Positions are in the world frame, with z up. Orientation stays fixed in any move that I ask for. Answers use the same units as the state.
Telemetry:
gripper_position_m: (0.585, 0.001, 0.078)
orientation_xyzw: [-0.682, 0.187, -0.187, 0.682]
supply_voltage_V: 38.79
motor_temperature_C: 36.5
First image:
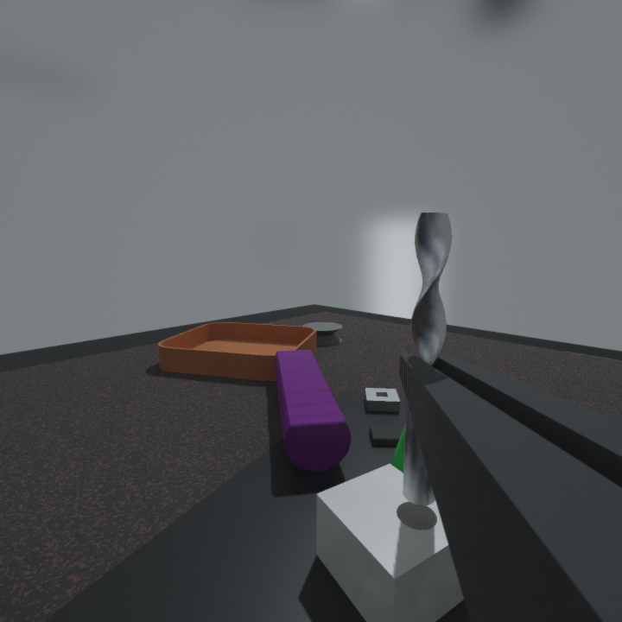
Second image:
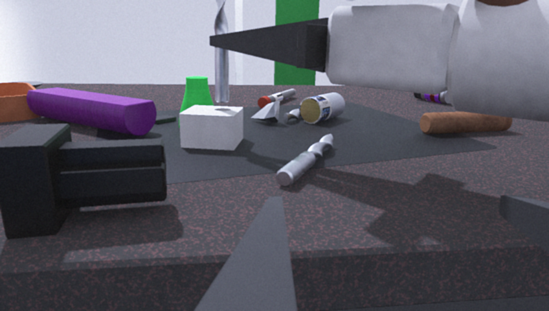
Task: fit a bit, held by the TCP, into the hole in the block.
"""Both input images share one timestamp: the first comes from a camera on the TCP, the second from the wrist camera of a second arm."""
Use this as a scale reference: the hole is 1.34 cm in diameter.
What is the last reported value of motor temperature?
36.5 C
